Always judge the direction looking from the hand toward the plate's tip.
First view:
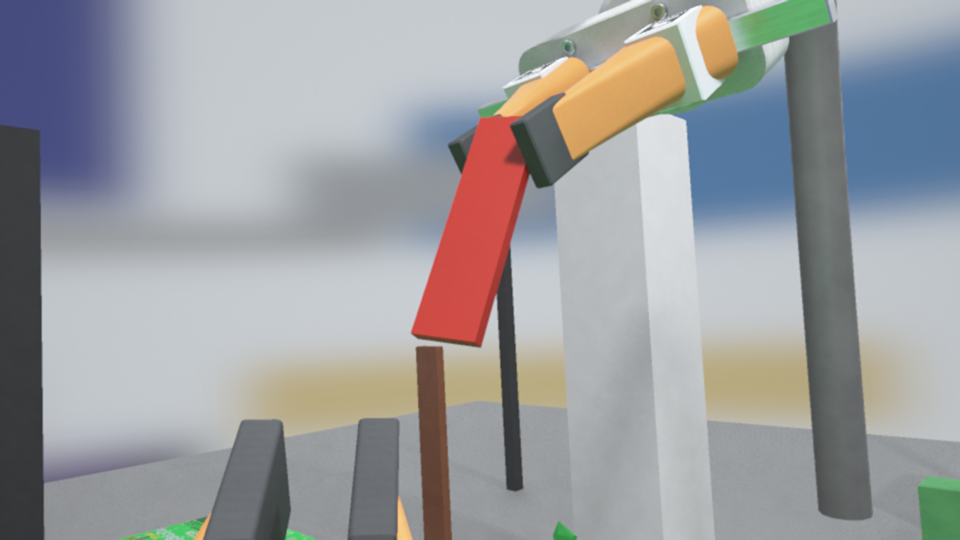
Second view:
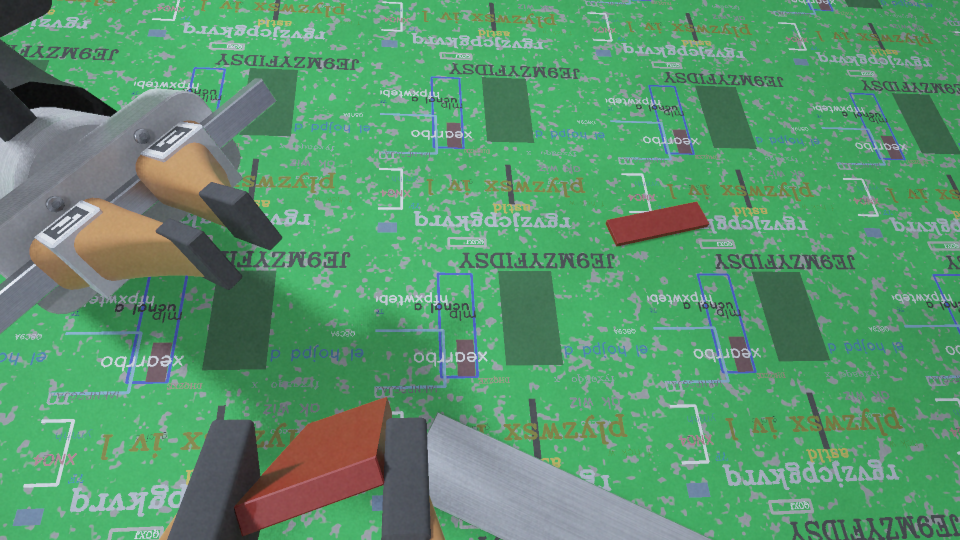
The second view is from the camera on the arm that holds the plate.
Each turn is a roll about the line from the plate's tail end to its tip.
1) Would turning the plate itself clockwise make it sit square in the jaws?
Yes

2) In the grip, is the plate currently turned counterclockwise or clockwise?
Counterclockwise
